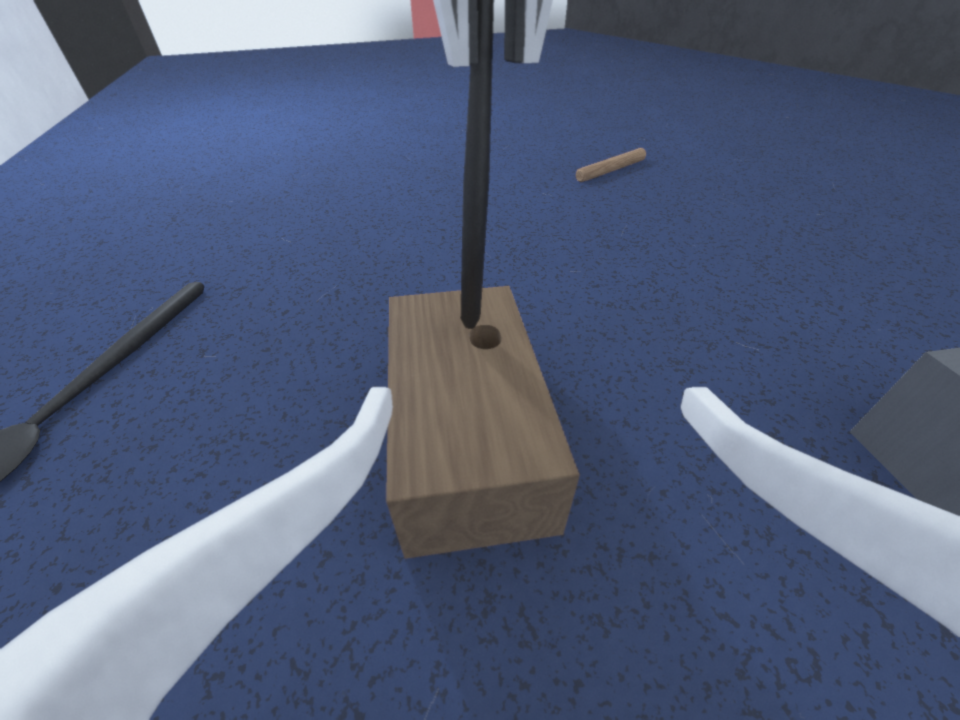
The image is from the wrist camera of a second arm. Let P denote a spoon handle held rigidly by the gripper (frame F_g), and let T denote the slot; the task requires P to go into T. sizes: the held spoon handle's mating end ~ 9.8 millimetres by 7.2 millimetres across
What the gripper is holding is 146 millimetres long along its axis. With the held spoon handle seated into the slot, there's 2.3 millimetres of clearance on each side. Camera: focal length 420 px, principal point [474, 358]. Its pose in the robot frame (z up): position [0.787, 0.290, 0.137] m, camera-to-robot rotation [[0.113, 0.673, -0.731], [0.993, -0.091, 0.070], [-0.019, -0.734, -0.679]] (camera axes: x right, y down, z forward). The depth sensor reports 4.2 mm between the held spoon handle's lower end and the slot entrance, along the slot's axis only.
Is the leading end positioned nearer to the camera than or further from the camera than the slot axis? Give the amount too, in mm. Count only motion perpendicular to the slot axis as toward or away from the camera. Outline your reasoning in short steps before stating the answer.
Leading end at [470, 324], slot at [485, 336]
Gap along the axis ≈ 4.2 mm
Pushed straight in, it lands at [470, 332]
Its miss has a component of 4.1 px further from the camera
Scale that way ≈ 1.69 px/mm
Offset = 4.1 / 1.69 = 2.4 mm
=> 2.4 mm further

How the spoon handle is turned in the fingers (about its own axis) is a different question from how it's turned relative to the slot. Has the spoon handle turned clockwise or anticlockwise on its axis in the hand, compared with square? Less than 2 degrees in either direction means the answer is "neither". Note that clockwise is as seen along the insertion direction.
clockwise

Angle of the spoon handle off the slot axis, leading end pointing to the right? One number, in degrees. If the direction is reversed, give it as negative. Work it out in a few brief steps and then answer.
Leading end at [470, 324]
50 mm back along its center line: [476, 189]
If it were straight, that would be at [465, 188]
The difference has a component of 10.3 px to the right
At about 3.44 px/mm, that's 10.3 / 3.44 = 3.0 mm
Its rear end leans asin(3.0 / 50) = 3° that way, so its leading end points to the left
=> -3

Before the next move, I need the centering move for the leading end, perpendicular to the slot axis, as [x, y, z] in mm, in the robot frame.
[3.0, 5.2, 0.0]

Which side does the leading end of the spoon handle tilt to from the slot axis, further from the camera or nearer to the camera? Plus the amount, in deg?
1 degree further

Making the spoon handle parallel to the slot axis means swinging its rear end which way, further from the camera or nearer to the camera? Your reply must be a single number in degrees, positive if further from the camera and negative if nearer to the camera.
1

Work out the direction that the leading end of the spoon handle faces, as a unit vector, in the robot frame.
[-0.02, -0.06, -1.00]

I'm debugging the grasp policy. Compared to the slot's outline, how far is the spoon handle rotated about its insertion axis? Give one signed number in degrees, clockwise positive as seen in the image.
17°

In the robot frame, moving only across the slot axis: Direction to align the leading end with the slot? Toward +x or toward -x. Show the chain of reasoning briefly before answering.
Move to the right ≈ 5.5 mm, along [0.11, 0.99, 0.00]
Move further from the camera ≈ -2.4 mm, along [-0.99, 0.11, 0.00]
x: 5.5 × 0.11 + -2.4 × -0.99 = 3.0 mm
=> +x

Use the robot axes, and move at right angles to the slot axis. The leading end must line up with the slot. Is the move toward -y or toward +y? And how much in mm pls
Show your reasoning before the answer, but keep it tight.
Move to the right ≈ 5.5 mm, along [0.11, 0.99, 0.00]
Move further from the camera ≈ -2.4 mm, along [-0.99, 0.11, 0.00]
y: 5.5 × 0.99 + -2.4 × 0.11 = 5.2 mm
=> 5.2 mm +y
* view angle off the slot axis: 50 degrees
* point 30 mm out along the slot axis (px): [485, 265]
